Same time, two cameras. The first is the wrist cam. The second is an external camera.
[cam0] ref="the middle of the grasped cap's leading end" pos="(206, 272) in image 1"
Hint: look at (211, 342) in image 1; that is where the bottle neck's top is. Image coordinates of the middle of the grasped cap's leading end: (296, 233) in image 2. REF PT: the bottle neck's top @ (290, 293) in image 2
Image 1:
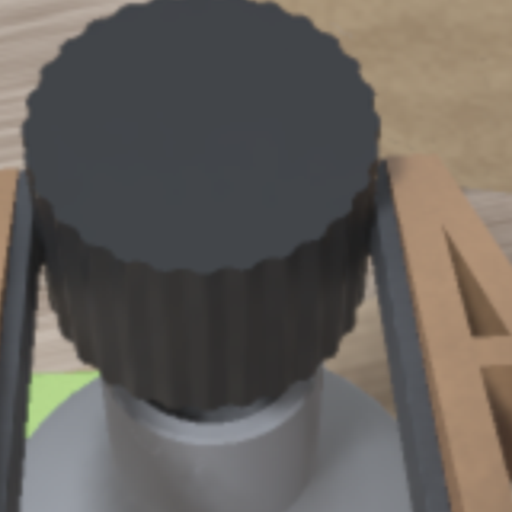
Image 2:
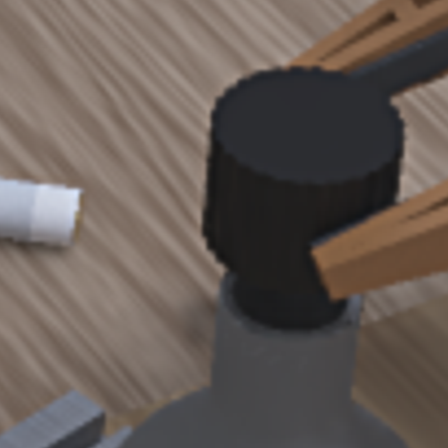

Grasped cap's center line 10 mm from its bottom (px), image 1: (203, 198)
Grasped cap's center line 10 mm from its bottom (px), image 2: (302, 175)
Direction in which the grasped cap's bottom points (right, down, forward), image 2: [-0.01, 0.76, 0.65]
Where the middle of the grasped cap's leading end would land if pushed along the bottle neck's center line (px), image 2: (290, 294)
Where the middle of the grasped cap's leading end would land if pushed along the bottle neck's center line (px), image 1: (209, 342)

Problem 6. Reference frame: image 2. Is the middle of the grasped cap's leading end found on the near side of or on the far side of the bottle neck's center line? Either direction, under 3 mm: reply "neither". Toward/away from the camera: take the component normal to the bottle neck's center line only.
neither

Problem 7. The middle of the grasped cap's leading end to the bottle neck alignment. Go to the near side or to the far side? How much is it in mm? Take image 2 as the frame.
0 mm
